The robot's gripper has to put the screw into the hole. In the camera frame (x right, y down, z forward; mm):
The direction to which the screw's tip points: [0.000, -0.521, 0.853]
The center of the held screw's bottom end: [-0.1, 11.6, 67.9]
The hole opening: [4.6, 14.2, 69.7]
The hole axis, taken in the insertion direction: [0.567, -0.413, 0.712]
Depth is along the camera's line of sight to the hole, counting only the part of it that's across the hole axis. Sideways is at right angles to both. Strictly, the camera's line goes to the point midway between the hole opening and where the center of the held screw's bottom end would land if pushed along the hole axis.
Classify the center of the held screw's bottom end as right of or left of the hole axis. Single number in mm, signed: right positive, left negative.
-4.9
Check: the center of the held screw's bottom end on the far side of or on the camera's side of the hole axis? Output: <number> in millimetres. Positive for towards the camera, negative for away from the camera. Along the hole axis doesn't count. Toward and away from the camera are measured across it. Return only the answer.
0.7
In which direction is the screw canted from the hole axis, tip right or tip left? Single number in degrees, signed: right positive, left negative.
-29.6
